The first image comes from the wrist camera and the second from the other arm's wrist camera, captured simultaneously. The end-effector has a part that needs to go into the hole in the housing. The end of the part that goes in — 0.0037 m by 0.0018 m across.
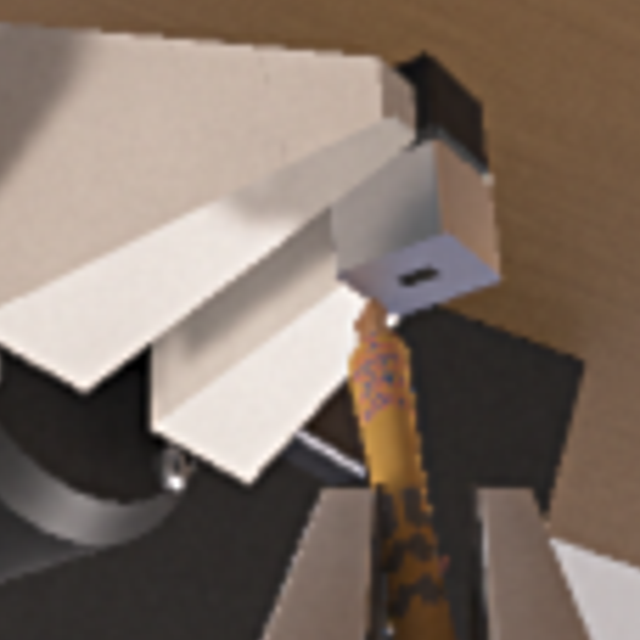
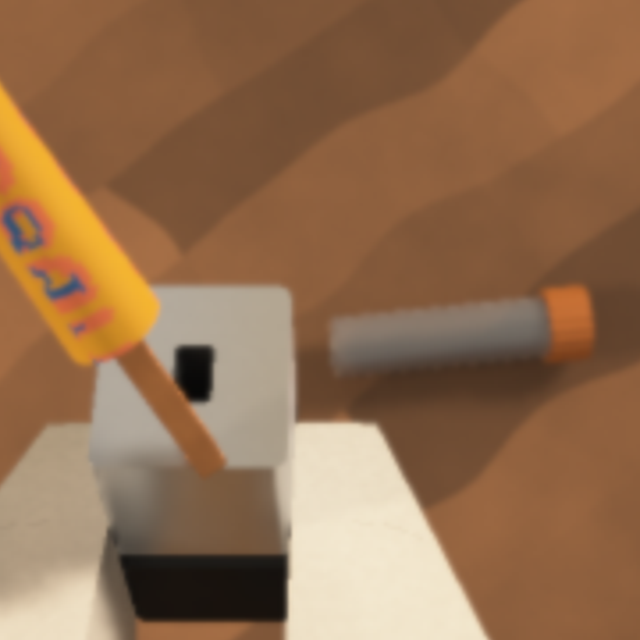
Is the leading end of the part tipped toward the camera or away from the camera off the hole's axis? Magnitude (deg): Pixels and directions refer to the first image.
Away, 32 degrees
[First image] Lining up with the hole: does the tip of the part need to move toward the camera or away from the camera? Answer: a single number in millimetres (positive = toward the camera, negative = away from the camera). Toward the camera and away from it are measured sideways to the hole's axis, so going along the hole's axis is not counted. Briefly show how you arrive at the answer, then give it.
The first image: leading end at (369, 312), hole at (418, 277)
The second image: leading end at (208, 458), hole at (193, 373)
Let g be the gap along the axis, d the offset away from the first image's camera, and s the offset to the right in the first image
s ≈ -5.5 mm
In the first image it looks 3.3 mm out along the axis: 0.87 g + 0.49 d + 0.01 s = 3.3
In the second image it looks -5.1 mm out along the axis: 0.58 g - 0.52 d + 0.63 s = -5.1
Solving: g = 1.3 mm, d = 4.6 mm
=> 4.6
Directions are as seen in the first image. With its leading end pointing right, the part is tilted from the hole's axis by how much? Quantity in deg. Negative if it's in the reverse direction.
-3
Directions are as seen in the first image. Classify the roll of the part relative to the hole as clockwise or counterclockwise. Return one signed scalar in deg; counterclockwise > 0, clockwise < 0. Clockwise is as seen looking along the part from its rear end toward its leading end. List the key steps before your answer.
Across its leading end, its midline runs from (361, 309) to (376, 315)
Matched to the hole, that would run from (364, 306) to (373, 318)
So it's rolled about 27° counterclockwise
=> 27
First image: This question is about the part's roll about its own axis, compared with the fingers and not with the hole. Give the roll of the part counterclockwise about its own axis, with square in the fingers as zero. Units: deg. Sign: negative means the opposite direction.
-30
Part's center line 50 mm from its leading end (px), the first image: (416, 592)
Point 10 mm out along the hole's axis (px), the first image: (426, 361)
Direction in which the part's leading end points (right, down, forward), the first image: [-0.11, -0.43, 0.89]
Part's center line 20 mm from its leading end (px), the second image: (14, 188)
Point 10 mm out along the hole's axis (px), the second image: (176, 272)
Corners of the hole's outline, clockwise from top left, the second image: (177, 346), (213, 346), (209, 401), (172, 401)
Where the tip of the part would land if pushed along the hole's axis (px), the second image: (209, 468)
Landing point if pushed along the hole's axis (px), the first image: (368, 302)
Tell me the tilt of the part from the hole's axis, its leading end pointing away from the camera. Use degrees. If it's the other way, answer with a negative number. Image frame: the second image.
-24
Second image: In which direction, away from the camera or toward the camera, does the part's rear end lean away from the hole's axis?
Away
